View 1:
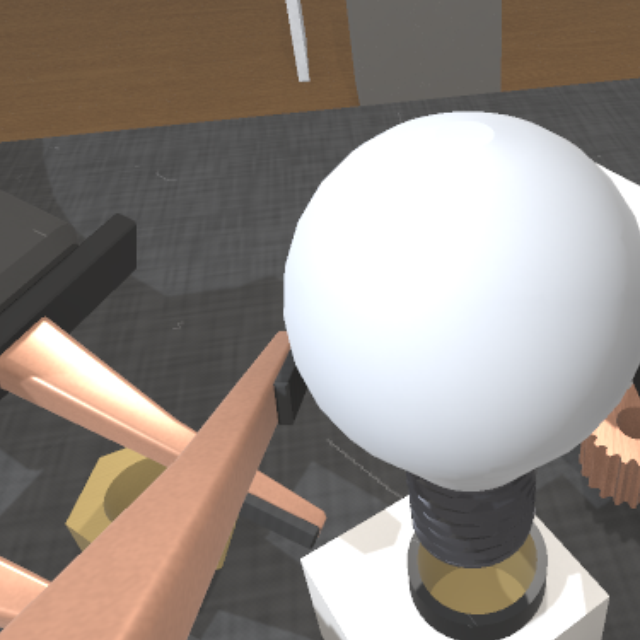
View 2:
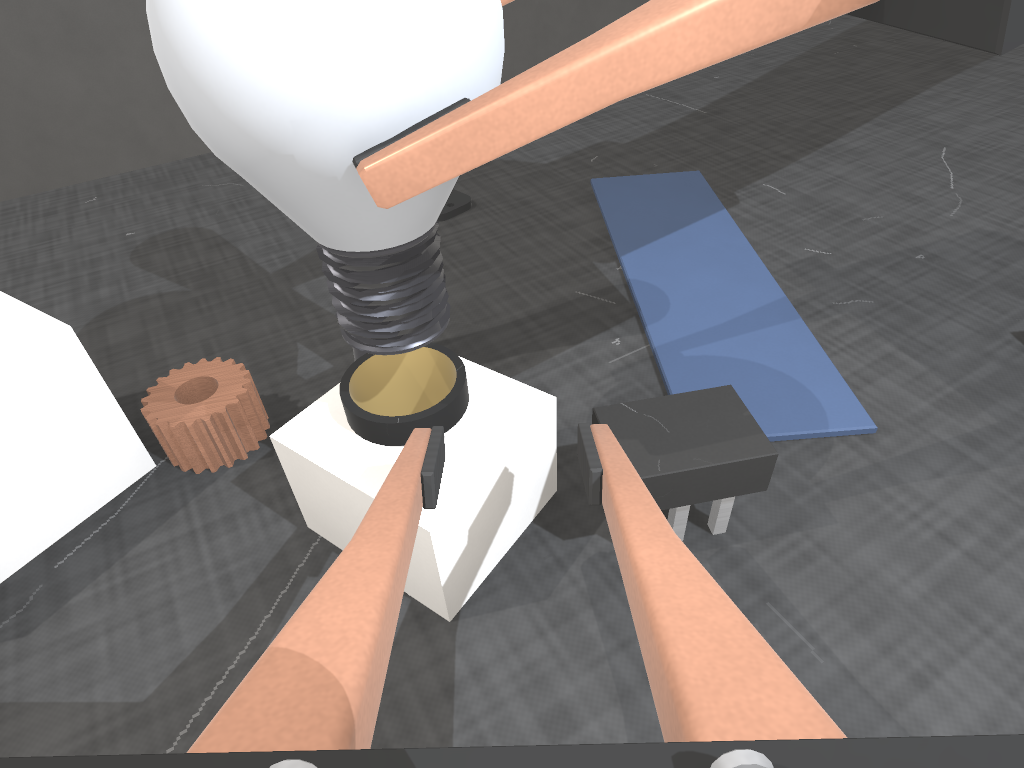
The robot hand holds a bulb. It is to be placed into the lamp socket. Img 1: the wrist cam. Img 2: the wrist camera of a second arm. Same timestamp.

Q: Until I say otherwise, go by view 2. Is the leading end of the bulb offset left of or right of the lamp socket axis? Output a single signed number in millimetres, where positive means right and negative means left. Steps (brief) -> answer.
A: Leading end at (396, 323), lamp socket at (403, 379)
Gap along the axis ≈ 17.2 mm
Pushed straight in, it lands at (407, 379)
Its miss has a component of 4.6 px right
Scale that way ≈ 4.08 px/mm
Offset = 4.6 / 4.08 = 1.1 mm
Answer: 1.1

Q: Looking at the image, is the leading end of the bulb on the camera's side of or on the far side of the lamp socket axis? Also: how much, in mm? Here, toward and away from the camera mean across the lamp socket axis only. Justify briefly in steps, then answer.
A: View 2: leading end at (396, 323), lamp socket at (403, 379)
View 1: leading end at (472, 515), lamp socket at (477, 556)
Let g be the gap along the axis, d the offset away from view 2's camera, and s the offset to the right in view 2
s ≈ 1.1 mm
In view 2 it looks 12.9 mm out along the axis: 0.78 g + 0.63 d = 12.9
In view 1 it looks -0.8 mm across the axis (right is positive): 1.0 d - 0.09 s = -0.8
Solving: g = 17.1 mm, d = -0.7 mm
Answer: Camera's side, 0.7 mm
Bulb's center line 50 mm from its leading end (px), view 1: (468, 338)
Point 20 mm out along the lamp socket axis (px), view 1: (476, 502)
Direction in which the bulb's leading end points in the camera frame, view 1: [0.01, 0.78, 0.62]
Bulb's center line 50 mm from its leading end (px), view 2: (349, 97)
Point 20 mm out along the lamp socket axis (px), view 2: (388, 312)
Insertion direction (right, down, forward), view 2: [0.05, 0.75, 0.66]
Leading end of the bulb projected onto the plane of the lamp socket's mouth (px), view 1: (473, 560)

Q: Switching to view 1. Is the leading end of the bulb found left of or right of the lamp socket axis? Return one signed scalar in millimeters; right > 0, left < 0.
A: -0.8

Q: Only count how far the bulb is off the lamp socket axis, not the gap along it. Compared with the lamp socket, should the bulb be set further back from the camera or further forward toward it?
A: Further back

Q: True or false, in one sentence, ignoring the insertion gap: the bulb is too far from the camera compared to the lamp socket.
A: False, it is not too far from the camera.

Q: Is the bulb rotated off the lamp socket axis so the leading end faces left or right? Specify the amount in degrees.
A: 0°
